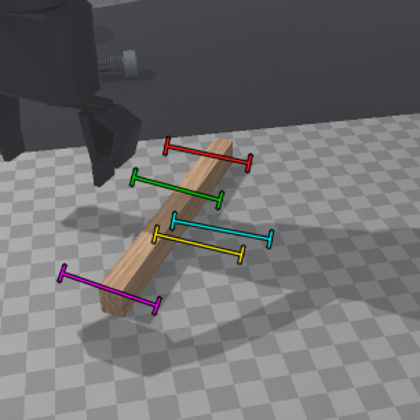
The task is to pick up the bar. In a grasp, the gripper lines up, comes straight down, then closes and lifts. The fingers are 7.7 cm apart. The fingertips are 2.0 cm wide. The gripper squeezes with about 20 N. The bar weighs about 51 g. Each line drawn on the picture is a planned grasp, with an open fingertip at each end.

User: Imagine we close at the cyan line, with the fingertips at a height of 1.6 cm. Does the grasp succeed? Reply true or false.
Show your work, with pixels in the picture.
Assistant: Open fingertips: (173, 220) and (270, 239)
Way in: a finger hits the bar at (167, 219).
Answer: false
